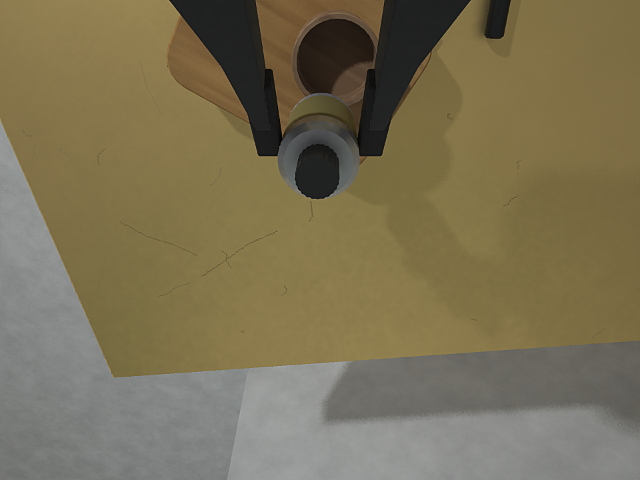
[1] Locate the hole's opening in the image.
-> [336, 63]

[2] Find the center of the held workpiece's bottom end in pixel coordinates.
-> [321, 125]

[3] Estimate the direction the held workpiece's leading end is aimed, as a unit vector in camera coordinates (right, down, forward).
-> [0.03, -0.49, 0.87]

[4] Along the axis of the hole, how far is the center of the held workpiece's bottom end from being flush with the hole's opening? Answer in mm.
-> Hard to tell when looking along the axis: roughly 0 to 18 mm. A side view would help.

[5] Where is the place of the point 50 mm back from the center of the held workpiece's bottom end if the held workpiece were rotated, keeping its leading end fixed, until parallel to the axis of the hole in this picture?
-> [321, 173]

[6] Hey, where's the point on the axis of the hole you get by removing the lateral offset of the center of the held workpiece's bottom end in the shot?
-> [337, 64]

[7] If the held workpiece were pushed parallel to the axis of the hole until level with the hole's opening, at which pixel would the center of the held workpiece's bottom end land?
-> [321, 123]

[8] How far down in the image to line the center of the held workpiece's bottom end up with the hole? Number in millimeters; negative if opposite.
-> -22.1

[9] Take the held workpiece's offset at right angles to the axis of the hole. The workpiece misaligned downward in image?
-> Yes

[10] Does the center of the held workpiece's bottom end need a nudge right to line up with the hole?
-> yes

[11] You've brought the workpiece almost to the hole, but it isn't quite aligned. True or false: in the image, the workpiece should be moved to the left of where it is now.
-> False

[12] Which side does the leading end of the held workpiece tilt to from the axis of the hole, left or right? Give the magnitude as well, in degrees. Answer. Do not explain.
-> right, 1°

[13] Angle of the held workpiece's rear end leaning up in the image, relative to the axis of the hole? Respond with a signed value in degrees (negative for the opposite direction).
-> 0
